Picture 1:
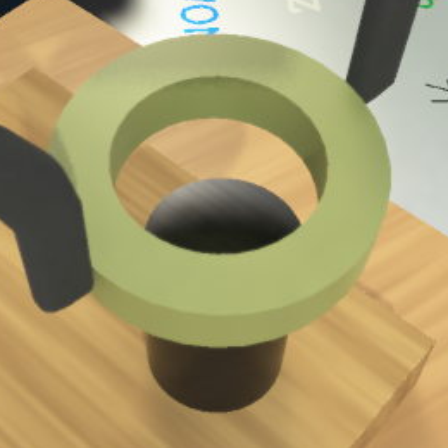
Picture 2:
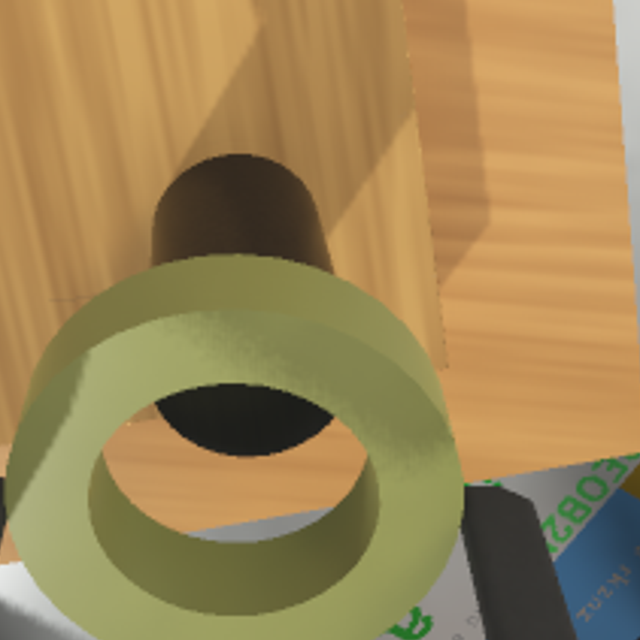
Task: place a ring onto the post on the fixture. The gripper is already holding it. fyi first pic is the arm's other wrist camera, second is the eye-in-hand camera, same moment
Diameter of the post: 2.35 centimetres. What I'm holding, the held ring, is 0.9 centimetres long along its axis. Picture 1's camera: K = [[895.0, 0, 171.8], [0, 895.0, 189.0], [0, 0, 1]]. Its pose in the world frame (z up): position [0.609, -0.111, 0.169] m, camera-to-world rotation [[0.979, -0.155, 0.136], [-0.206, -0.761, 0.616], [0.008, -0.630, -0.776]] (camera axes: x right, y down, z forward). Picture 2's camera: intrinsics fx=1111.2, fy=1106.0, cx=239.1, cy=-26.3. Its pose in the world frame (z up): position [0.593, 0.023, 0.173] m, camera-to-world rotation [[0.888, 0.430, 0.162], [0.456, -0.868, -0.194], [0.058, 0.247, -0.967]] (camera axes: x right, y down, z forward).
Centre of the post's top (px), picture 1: (224, 240)
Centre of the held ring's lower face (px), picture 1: (215, 198)
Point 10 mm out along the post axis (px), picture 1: (228, 197)
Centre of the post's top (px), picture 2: (252, 366)
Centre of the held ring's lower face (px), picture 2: (235, 436)
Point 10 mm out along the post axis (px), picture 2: (258, 424)
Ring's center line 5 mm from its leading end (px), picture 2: (234, 472)
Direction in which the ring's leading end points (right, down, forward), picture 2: [0.01, -0.31, 0.95]
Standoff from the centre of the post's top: 12 mm
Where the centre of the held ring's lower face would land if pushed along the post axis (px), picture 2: (229, 368)
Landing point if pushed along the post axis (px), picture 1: (211, 249)

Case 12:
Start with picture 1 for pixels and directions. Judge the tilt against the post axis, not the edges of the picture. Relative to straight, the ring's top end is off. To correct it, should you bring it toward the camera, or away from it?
away

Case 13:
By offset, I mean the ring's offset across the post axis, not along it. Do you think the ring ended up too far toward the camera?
Yes

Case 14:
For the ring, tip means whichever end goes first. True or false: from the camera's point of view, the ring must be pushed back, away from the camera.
True
